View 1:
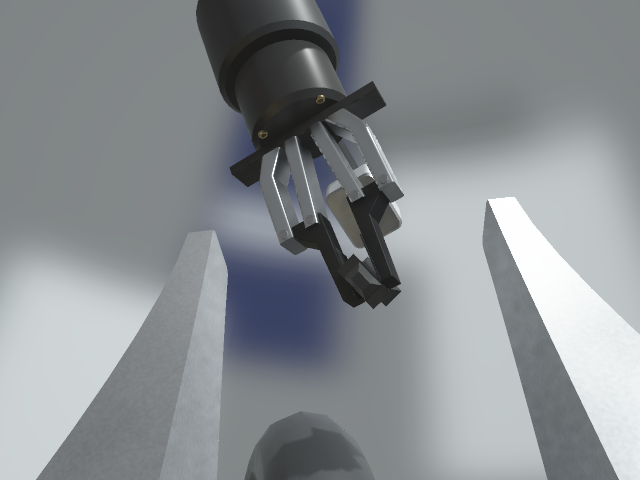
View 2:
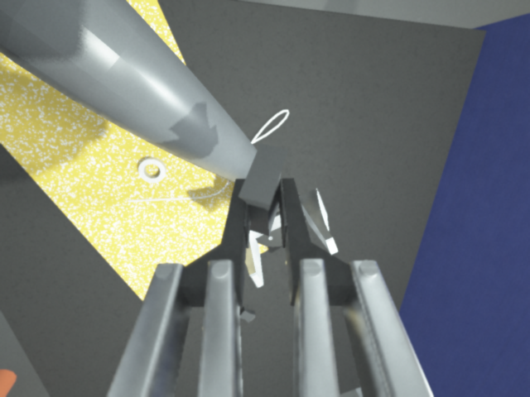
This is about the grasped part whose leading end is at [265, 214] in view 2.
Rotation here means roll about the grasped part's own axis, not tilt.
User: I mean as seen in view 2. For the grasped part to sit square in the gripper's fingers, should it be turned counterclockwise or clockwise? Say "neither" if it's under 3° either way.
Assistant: counterclockwise
